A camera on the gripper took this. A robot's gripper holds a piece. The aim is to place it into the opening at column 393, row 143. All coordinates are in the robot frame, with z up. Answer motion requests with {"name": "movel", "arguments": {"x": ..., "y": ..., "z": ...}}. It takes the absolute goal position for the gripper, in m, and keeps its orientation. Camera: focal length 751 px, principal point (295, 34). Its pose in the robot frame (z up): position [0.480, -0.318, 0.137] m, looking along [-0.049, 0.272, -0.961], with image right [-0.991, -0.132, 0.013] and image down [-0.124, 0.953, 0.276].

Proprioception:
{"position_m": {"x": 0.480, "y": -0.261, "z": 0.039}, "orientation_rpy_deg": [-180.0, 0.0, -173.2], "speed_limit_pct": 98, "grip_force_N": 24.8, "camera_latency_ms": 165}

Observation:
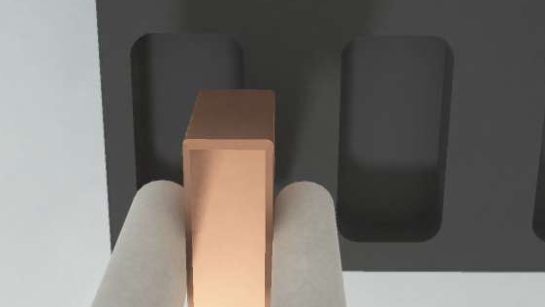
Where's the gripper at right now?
{"x": 0.480, "y": -0.261, "z": 0.039}
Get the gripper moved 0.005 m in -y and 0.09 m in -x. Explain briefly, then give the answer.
Now at {"x": 0.480, "y": -0.261, "z": 0.039}
Move by {"x": -0.090, "y": -0.005, "z": 0.000}
x: 0.480 - 0.090 = 0.390
y: -0.261 - 0.005 = -0.266
z: 0.039 + 0.000 = 0.039
Final answer: {"name": "movel", "arguments": {"x": 0.390, "y": -0.266, "z": 0.039}}
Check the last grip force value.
24.8 N
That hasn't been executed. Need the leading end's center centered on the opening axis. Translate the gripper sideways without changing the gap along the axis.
{"name": "movel", "arguments": {"x": 0.456, "y": -0.267, "z": 0.039}}
